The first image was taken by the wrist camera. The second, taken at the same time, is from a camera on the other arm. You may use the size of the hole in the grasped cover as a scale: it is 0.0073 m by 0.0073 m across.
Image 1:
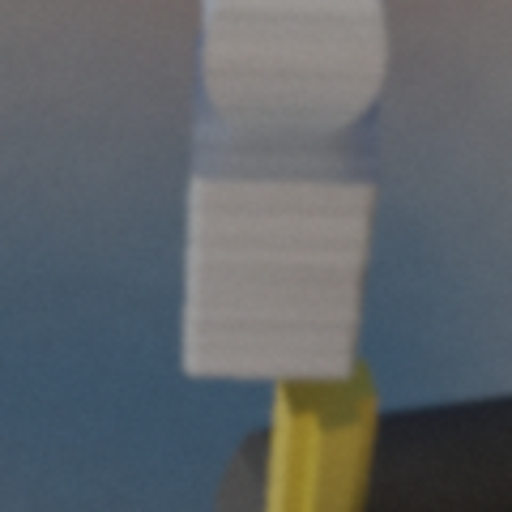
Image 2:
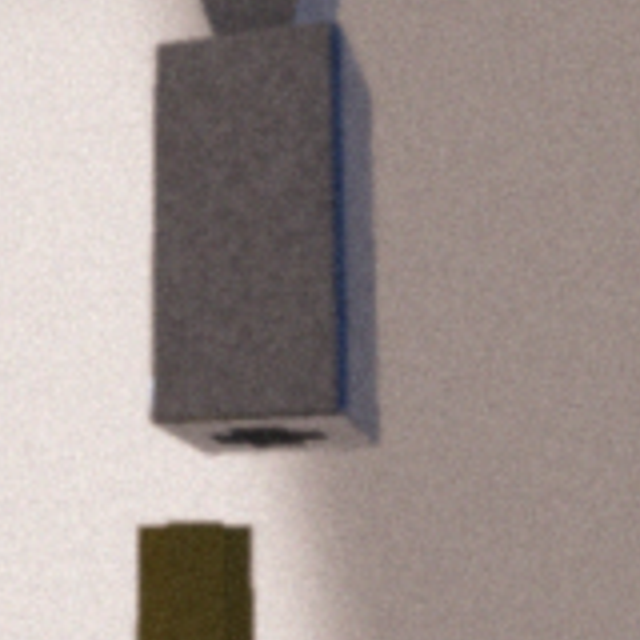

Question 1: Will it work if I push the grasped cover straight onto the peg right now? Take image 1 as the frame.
Not yet. Roll the grasped cover 15.5° counterclockwise, as seen from its back end. Move the grasped cover 4.9 mm right and 3.0 mm towards the camera. Then guide it straight on.
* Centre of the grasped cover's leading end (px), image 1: (270, 303)
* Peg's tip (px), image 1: (328, 387)
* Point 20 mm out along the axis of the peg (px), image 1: (344, 241)
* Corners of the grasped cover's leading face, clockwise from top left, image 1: (190, 229), (351, 233), (353, 380), (184, 377)
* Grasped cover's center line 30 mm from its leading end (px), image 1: (290, 59)
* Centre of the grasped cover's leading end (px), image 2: (268, 437)
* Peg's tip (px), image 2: (196, 526)
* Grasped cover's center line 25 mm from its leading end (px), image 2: (266, 71)
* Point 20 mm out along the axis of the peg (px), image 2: (197, 211)
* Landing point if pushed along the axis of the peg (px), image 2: (269, 534)
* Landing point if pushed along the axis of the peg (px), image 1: (267, 346)
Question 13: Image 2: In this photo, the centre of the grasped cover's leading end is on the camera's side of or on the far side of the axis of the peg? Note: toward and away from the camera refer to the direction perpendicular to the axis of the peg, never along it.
Far side
